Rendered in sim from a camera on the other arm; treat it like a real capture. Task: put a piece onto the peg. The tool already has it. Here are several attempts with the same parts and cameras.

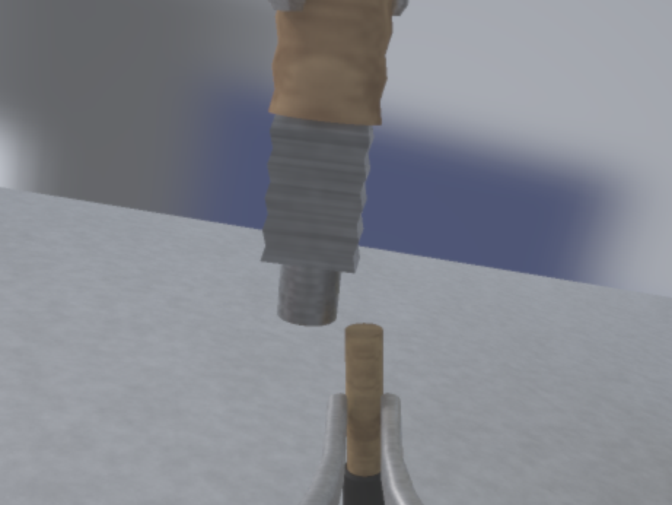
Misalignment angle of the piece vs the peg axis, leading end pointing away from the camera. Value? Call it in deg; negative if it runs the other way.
-1
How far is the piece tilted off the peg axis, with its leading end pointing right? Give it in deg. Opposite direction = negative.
-7
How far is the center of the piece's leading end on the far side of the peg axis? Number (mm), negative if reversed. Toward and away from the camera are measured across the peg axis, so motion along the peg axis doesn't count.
6
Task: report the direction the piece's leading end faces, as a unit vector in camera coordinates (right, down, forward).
[-0.11, 0.95, 0.29]
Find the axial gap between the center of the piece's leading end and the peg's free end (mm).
1 mm

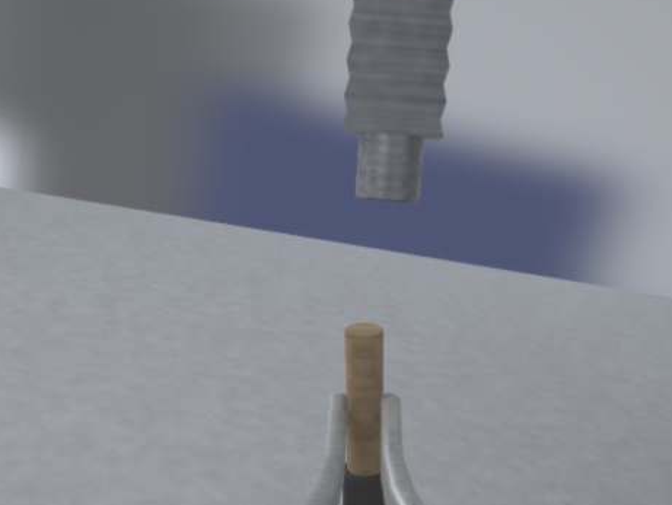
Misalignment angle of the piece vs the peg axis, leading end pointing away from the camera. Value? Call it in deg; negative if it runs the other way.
-8
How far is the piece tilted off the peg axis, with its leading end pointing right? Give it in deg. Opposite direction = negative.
-4
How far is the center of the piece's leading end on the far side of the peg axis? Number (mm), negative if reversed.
4
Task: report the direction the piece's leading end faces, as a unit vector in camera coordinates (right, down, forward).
[-0.07, 0.98, 0.18]
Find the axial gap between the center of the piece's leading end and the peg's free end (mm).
24 mm

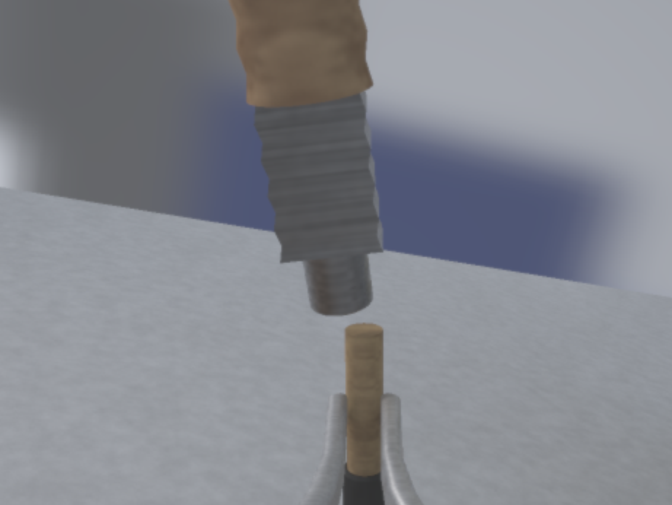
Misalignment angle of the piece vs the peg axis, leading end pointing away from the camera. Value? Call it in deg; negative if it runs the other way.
8
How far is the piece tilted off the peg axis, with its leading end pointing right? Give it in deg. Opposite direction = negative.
7
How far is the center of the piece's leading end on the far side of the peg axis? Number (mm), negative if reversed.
-2
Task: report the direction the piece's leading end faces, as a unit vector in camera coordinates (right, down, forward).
[0.12, 0.89, 0.44]
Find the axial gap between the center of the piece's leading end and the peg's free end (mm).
6 mm

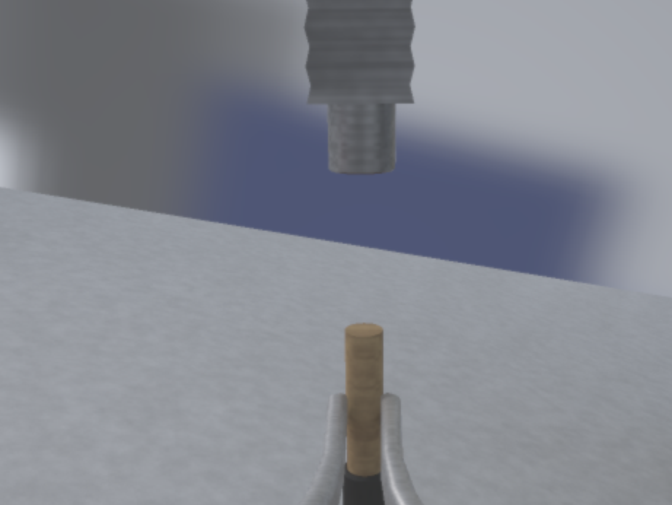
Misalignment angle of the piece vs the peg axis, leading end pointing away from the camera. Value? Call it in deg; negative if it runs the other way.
0
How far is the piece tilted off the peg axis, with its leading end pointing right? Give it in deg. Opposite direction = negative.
0
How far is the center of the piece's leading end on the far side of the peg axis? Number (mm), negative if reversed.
0
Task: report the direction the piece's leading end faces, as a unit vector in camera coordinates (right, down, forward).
[0.01, 0.95, 0.32]
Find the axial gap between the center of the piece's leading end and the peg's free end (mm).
30 mm

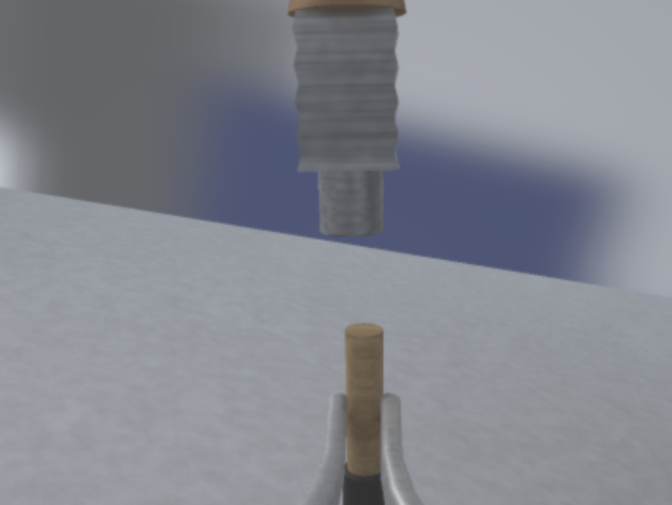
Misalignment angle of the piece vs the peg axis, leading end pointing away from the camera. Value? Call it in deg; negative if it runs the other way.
-5
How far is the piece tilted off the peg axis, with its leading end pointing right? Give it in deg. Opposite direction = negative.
0
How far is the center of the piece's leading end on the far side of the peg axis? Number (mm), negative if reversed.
3
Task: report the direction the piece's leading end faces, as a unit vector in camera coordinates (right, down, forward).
[0.02, 0.97, 0.23]
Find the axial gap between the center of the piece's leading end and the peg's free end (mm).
18 mm
